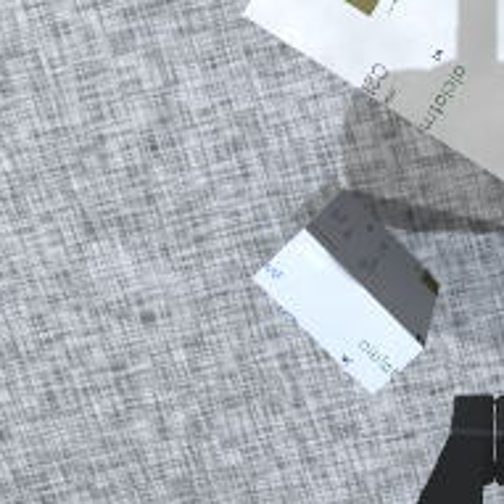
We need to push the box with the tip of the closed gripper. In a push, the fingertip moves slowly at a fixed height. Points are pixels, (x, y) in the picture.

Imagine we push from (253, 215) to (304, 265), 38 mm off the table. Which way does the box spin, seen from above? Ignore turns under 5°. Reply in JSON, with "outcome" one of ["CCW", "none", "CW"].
{"outcome": "CCW"}
